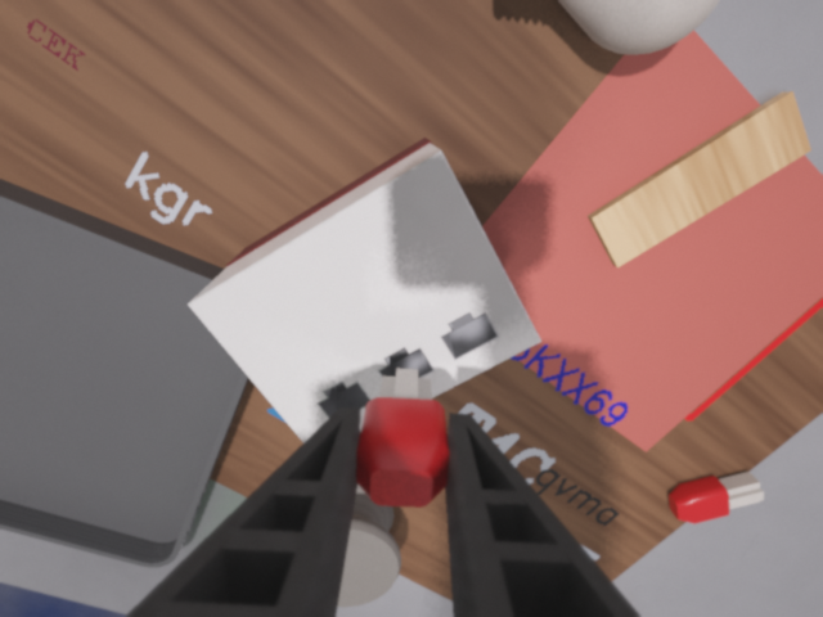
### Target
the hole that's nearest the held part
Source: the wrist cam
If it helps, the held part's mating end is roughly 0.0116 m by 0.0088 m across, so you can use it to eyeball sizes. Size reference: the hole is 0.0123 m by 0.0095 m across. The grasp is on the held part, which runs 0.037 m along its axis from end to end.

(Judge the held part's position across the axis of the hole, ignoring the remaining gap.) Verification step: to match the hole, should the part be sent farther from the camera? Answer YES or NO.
YES

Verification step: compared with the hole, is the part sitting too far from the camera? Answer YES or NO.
NO

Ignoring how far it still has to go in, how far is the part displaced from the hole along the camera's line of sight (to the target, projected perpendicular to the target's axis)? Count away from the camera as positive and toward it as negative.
-0.6 mm

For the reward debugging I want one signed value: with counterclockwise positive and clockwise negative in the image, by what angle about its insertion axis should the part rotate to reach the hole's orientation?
33°

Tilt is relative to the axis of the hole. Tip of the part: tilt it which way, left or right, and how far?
3° to the left

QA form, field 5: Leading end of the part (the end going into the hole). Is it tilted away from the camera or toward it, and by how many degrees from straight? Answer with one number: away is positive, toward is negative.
5°

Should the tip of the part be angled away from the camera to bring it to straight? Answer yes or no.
no
